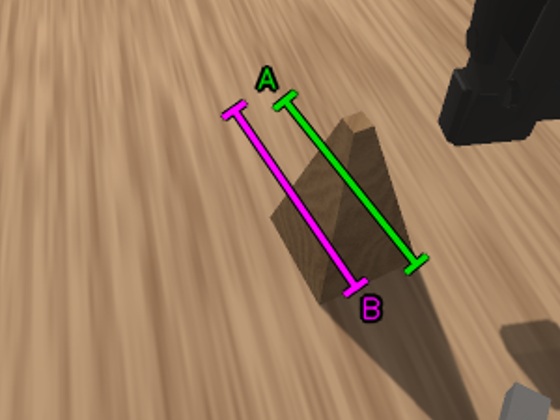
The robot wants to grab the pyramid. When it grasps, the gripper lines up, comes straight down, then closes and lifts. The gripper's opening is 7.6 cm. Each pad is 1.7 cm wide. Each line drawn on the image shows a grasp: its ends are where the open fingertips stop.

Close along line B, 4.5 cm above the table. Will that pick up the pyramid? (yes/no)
no
